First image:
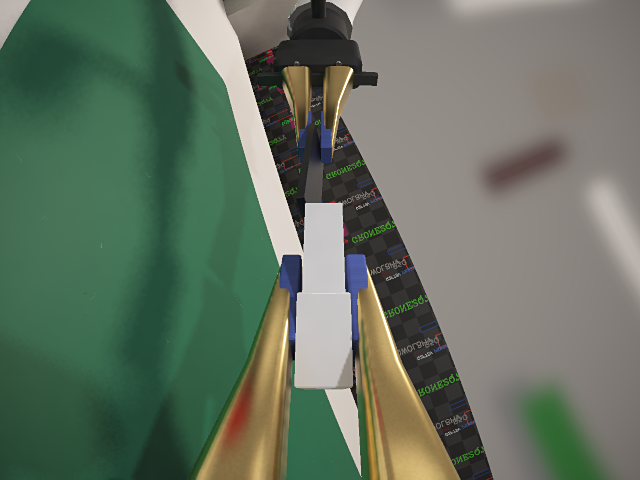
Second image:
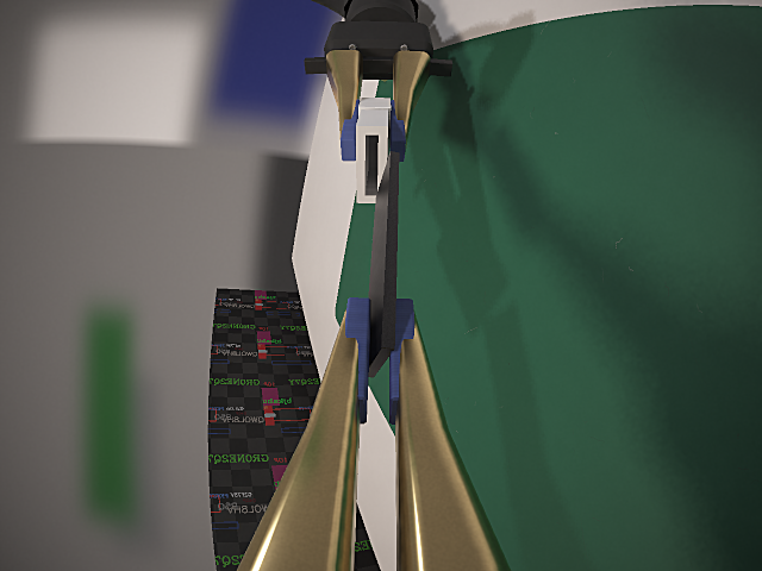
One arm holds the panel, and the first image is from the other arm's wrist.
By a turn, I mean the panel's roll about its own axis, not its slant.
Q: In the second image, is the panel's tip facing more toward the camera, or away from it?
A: away
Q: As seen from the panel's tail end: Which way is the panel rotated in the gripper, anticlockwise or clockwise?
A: clockwise
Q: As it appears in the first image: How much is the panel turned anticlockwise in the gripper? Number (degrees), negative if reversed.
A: 12.3
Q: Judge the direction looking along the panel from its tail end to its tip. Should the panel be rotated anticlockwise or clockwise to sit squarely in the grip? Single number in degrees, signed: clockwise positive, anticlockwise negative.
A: -12.3
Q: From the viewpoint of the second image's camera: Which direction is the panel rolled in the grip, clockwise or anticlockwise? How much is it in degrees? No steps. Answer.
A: clockwise, 12.3 degrees
